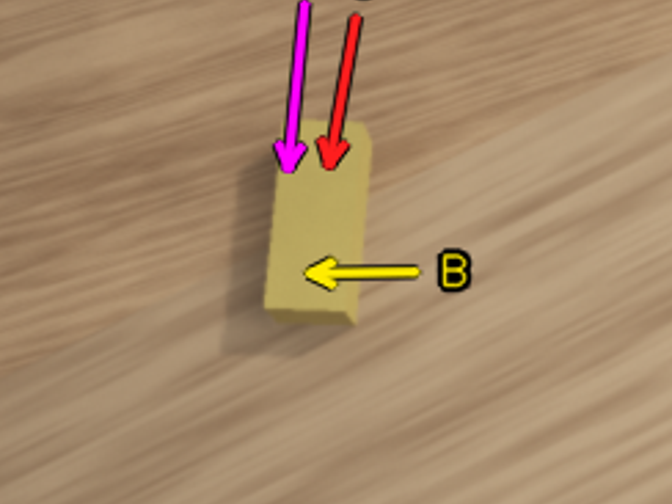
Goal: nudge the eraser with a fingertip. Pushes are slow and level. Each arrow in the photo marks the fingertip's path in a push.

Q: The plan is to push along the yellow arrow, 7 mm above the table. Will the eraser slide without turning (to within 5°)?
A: No.

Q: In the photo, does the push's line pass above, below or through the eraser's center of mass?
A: Below it

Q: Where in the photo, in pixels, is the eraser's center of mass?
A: (319, 222)

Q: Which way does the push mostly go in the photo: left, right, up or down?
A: left
